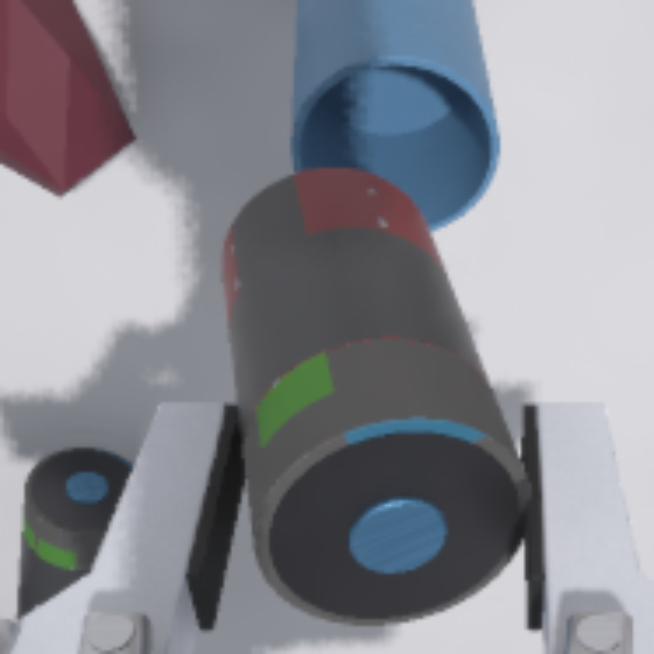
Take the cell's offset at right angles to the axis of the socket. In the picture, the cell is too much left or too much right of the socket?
Too much left

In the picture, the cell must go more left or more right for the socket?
More right

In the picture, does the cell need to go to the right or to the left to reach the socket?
It needs to go to the right.

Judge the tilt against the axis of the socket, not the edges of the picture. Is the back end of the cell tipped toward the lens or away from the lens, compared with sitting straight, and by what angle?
Toward the lens, 6°

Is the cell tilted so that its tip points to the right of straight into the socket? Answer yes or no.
no

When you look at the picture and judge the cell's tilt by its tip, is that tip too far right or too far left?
The tip is too far left.
